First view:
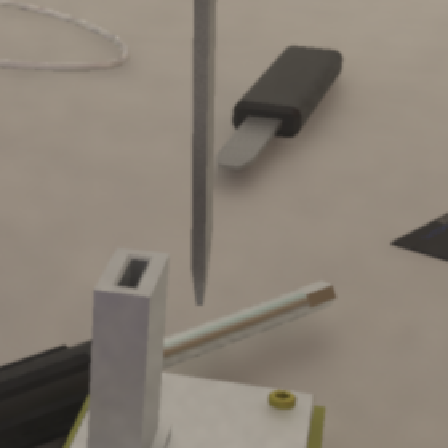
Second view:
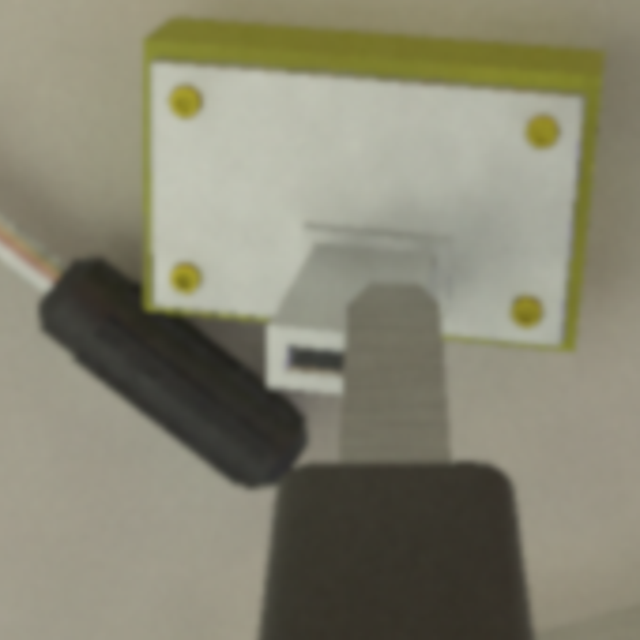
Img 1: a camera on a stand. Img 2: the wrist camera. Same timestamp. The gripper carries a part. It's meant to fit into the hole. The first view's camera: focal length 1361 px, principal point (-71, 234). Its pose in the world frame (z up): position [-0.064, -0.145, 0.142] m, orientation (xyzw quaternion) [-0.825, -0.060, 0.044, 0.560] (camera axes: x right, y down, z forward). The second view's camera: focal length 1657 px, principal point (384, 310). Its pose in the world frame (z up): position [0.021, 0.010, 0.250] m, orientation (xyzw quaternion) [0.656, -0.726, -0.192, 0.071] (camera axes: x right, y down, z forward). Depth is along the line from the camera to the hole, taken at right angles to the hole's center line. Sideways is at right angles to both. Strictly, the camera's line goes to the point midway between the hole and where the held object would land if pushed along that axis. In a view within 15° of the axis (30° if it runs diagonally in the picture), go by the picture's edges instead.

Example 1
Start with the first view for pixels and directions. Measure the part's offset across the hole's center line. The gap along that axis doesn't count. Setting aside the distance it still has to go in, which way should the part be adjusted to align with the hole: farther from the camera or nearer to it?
Farther
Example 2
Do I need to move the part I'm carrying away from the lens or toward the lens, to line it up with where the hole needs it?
I need to move it away from the lens.
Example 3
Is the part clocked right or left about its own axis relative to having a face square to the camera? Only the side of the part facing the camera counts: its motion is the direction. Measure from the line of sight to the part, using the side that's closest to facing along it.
Left
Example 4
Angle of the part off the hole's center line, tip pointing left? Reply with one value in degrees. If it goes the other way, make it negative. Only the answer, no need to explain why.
-3
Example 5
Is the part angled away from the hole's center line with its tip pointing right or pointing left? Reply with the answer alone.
Right
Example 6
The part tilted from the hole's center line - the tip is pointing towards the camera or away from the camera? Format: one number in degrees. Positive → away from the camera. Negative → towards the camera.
8
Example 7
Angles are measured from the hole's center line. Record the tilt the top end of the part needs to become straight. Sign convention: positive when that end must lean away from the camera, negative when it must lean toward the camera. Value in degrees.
8°
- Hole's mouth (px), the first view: (132, 271)
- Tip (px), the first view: (201, 294)
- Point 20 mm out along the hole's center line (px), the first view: (139, 152)
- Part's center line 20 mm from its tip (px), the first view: (203, 178)
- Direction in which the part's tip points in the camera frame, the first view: [0.09, 0.87, 0.49]
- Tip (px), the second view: (393, 286)
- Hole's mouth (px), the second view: (335, 363)
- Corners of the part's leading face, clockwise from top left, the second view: (368, 282), (418, 282), (418, 289), (368, 289)
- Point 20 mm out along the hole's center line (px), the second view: (306, 429)
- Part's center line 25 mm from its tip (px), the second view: (394, 374)
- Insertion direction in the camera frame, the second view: [0.15, -0.37, 0.92]
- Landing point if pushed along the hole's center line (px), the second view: (394, 284)
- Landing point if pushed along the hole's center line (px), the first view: (201, 298)
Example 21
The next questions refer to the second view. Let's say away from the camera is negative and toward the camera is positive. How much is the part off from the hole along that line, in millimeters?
+13.6 mm
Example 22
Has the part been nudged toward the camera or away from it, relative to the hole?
Toward it
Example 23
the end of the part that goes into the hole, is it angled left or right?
left
